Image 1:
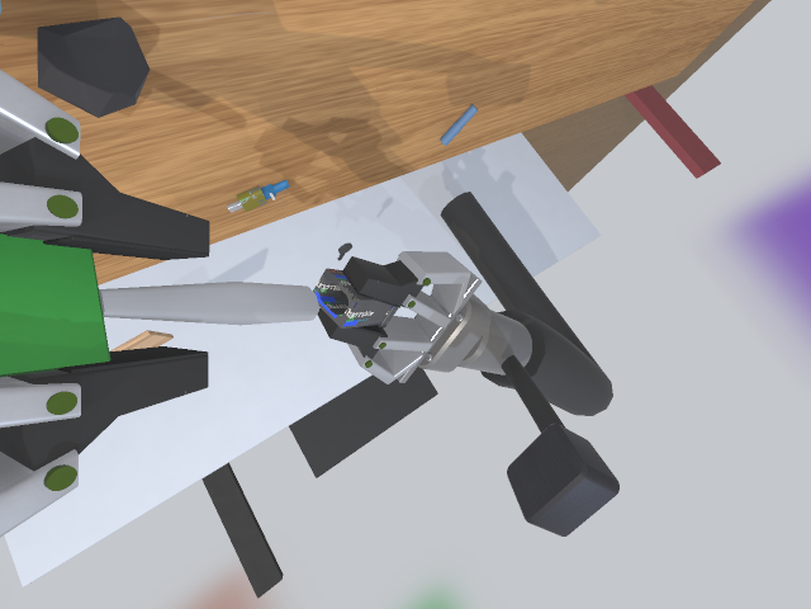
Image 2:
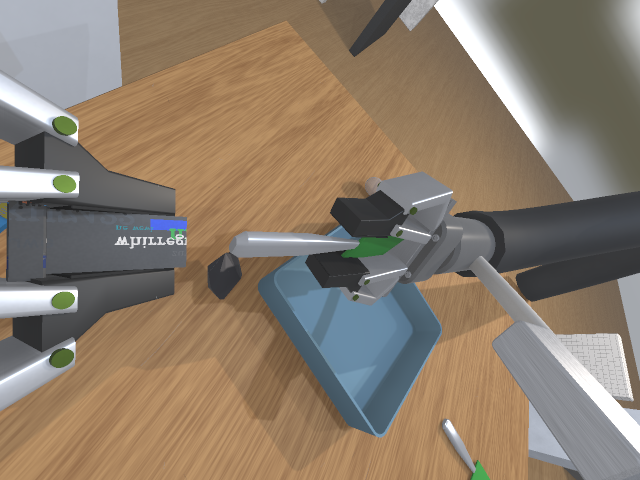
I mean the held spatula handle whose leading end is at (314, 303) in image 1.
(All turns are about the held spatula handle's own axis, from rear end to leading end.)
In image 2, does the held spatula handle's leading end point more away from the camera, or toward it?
toward

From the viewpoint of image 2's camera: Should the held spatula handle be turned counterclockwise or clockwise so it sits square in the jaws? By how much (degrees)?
counterclockwise, 20°
